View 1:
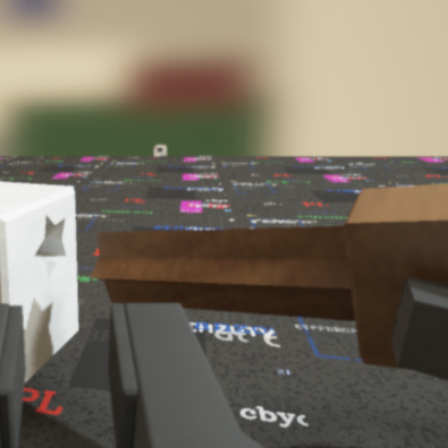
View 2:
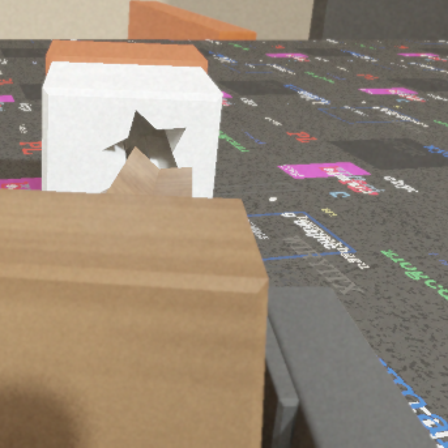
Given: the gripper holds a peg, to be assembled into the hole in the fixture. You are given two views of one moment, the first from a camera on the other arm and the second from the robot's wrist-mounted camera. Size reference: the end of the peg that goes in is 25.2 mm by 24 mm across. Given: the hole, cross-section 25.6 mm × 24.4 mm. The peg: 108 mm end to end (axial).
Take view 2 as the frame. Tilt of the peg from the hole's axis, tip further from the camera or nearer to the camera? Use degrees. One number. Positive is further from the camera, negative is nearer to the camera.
12

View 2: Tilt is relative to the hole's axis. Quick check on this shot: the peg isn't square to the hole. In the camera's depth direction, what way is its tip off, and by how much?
Away from the camera, 12°

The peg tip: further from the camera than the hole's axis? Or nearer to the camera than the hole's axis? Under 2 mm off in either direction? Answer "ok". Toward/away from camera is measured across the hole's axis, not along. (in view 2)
Further

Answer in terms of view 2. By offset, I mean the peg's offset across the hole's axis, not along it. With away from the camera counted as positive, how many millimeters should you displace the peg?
-4 mm

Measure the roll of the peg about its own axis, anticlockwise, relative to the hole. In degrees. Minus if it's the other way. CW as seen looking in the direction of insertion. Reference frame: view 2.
2

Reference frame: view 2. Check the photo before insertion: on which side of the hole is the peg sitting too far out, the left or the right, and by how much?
The left, 2 mm
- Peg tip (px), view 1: (110, 263)
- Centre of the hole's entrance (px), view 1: (52, 244)
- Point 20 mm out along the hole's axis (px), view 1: (102, 251)
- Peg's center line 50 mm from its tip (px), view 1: (259, 266)
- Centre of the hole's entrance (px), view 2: (147, 152)
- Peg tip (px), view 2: (150, 194)
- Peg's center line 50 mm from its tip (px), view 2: (132, 254)
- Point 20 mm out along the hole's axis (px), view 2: (153, 176)
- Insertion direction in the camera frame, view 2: [0.00, -0.29, 0.96]
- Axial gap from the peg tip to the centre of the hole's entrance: 23 mm
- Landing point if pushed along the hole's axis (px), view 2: (143, 164)
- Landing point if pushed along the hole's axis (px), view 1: (52, 255)

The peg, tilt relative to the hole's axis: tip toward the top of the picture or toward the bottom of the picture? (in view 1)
Down
